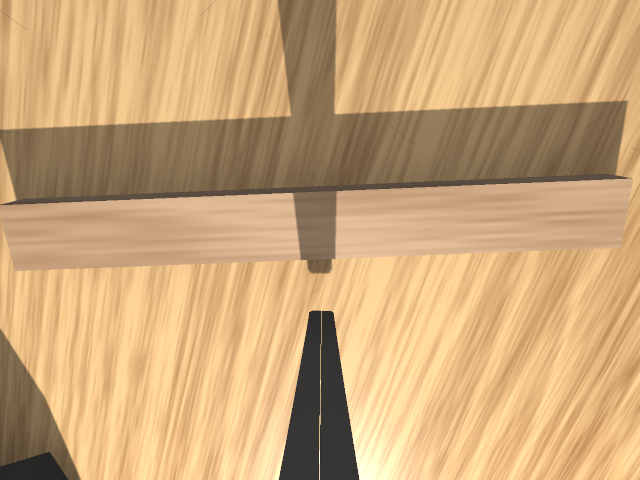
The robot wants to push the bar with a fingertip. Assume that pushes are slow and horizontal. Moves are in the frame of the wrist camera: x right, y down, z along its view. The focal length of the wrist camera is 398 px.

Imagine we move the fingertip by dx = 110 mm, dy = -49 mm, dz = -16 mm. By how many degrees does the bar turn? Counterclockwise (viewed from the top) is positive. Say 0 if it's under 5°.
8

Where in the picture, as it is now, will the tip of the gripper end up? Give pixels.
(607, 194)

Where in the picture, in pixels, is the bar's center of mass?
(311, 222)

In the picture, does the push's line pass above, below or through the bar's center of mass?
Below it
